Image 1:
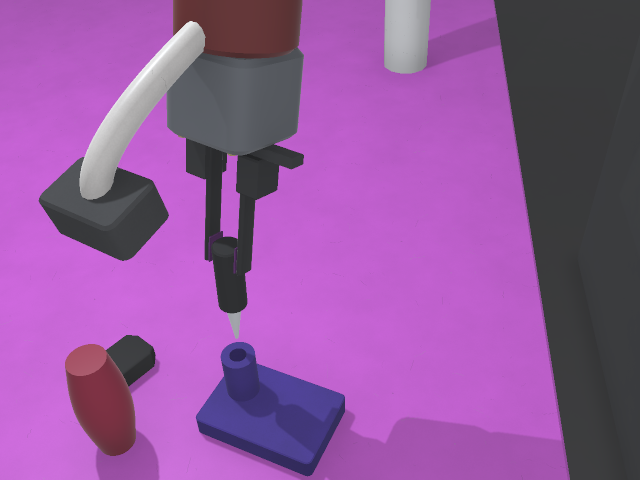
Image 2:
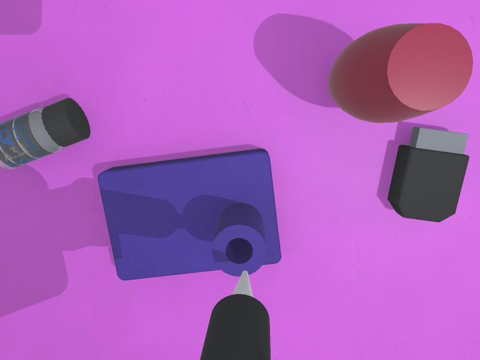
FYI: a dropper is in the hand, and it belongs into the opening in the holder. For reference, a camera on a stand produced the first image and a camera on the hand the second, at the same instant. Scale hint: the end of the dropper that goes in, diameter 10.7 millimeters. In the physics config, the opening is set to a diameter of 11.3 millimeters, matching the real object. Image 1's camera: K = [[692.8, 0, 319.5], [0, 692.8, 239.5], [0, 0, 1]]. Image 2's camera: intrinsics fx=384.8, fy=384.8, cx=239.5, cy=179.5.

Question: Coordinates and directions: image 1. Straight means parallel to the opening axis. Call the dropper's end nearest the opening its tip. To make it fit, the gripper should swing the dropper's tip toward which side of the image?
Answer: Right
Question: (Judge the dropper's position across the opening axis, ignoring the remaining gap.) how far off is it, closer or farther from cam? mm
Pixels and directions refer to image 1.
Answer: farther, 4.9 mm
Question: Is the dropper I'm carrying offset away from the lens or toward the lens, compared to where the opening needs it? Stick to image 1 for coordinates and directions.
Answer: It's offset away from the lens.
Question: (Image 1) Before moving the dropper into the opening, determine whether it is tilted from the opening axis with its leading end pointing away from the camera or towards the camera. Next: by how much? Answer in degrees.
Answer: Away, 1.0 degrees
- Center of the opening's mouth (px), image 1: [237, 354]
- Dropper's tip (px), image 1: [236, 337]
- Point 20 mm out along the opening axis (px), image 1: [234, 334]
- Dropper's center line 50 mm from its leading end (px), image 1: [230, 282]
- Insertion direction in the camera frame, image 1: [0.04, 0.76, 0.65]
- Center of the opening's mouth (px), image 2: [239, 251]
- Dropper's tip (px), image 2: [245, 273]
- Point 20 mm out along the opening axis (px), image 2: [237, 271]
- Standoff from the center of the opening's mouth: 11.4 mm
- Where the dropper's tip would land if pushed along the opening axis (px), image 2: [245, 261]
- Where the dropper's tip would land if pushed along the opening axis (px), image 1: [238, 348]
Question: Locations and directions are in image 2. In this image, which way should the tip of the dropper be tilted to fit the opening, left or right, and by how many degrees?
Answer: Left, 2.2 degrees
